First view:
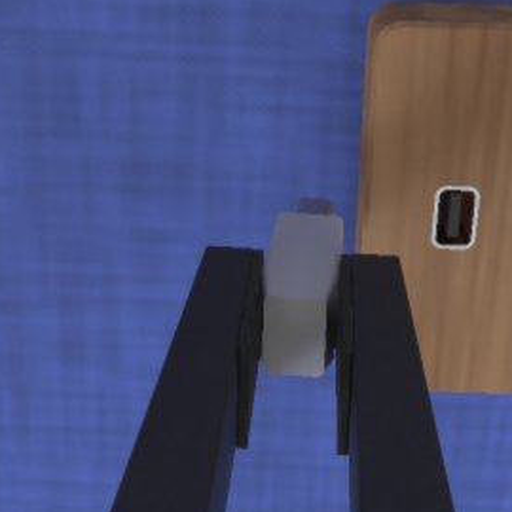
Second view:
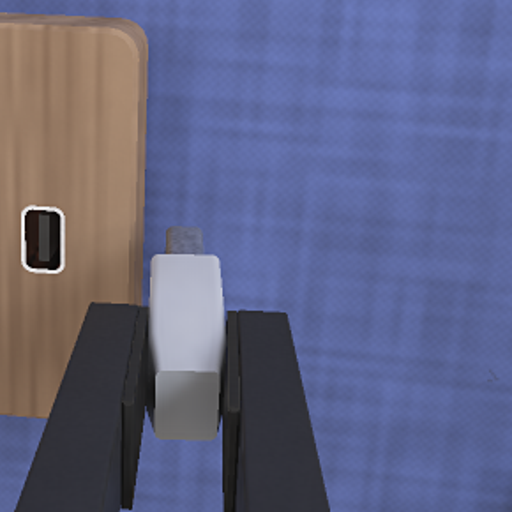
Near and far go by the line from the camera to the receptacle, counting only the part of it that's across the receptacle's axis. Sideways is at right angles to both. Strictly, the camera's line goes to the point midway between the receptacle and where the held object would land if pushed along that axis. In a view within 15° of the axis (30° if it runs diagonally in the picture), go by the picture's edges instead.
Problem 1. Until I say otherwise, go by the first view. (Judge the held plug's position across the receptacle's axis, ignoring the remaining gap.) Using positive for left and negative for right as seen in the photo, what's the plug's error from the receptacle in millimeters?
+25 mm

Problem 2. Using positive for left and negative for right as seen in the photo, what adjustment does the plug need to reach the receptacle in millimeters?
-25 mm

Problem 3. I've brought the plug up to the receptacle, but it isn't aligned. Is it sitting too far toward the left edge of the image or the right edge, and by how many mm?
The left edge, 25 mm

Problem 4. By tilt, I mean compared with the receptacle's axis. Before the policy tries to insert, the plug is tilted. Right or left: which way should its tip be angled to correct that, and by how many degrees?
Left, 4 degrees

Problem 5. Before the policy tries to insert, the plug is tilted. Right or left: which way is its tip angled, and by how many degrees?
Right, 4 degrees

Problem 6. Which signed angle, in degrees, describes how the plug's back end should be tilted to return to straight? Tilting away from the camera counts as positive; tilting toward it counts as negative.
+9°

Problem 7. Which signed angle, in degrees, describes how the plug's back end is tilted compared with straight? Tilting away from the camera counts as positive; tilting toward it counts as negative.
-9°
